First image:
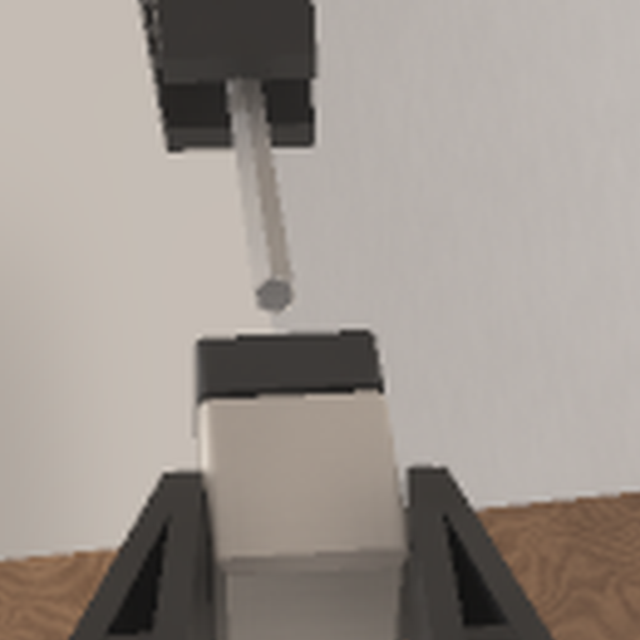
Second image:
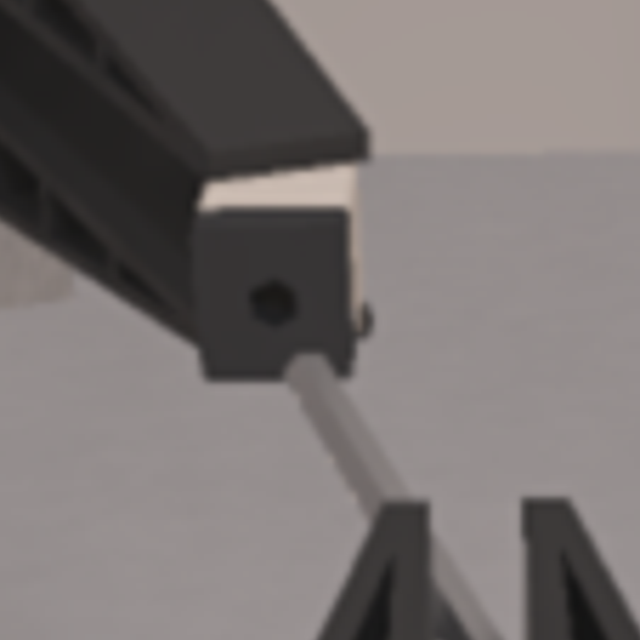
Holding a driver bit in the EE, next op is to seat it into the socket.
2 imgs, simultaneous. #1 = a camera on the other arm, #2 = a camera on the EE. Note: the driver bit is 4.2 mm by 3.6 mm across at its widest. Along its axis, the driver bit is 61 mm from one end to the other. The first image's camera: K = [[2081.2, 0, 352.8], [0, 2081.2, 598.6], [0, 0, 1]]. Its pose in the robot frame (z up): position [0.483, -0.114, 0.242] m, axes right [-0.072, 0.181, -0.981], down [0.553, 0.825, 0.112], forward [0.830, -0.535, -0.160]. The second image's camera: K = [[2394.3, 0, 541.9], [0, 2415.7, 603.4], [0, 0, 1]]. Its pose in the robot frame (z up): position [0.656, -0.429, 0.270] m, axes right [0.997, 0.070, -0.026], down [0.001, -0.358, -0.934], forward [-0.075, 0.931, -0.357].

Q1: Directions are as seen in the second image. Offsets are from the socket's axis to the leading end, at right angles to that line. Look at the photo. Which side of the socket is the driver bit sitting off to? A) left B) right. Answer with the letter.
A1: B
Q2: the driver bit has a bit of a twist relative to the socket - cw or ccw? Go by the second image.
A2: ccw
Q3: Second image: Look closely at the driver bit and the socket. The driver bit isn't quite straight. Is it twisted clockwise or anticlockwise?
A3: anticlockwise
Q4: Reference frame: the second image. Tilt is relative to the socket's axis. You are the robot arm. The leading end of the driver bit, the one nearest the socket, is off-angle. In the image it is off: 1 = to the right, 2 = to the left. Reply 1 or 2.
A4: 2
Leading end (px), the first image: (275, 296)
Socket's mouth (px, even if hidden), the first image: (284, 396)
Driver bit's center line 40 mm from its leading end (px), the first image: (248, 118)
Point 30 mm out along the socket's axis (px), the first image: (254, 162)
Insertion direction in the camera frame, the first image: [0.11, 0.77, -0.63]
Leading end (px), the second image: (307, 374)
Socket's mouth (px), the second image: (273, 304)
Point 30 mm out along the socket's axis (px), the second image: (247, 426)
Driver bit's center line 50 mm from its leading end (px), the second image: (466, 635)
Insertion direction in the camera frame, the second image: [-0.03, -0.43, 0.90]
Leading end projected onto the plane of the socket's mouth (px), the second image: (317, 311)
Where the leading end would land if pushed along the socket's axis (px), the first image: (292, 428)
